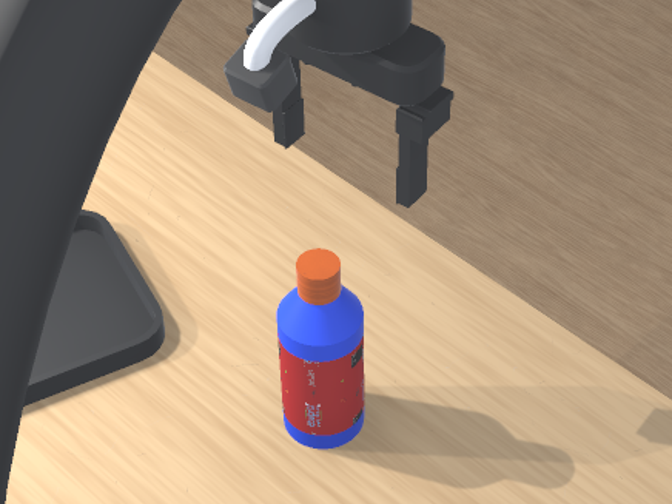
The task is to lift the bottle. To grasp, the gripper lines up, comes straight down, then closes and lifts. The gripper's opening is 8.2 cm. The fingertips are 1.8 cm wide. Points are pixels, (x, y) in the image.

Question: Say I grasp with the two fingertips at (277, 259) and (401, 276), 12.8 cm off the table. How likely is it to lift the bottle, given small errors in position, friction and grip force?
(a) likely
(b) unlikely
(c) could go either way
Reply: b
